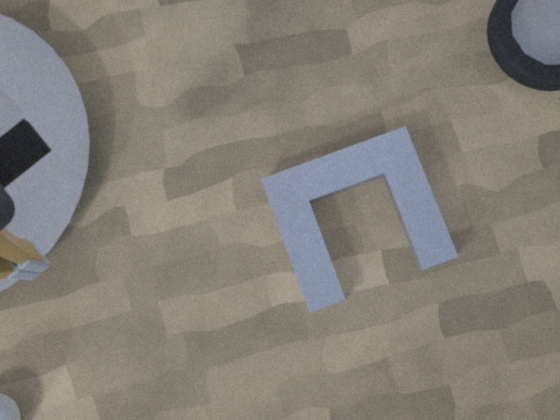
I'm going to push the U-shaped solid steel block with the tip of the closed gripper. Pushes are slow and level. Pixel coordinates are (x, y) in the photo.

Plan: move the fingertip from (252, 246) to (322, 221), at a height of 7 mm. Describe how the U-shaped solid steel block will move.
It slides along with almost no turn.

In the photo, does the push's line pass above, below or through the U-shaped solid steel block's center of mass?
Through it

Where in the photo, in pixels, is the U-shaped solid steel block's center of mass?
(353, 208)
